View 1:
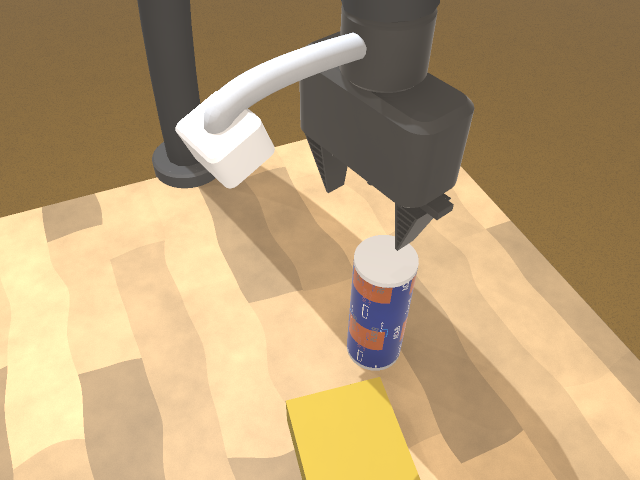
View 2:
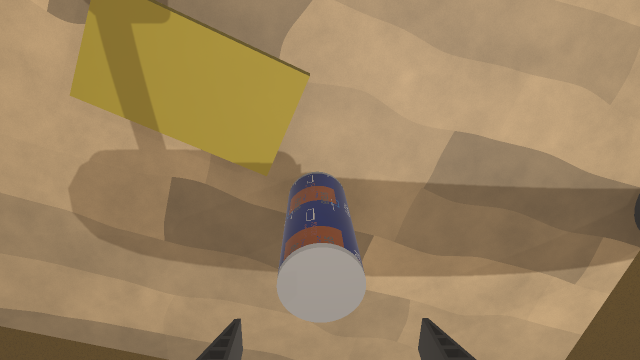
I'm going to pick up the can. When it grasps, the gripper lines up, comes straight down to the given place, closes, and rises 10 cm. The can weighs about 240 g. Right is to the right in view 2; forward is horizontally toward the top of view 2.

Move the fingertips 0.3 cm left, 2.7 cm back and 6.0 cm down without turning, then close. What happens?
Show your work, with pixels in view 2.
Open fingertips: (258, 293) and (380, 293)
Their height above the table: 13.8 cm
Way in: clear.
Between the pads: nothing. They close 0.4 cm short of it.
Answer: The fingers miss it, and close on air.
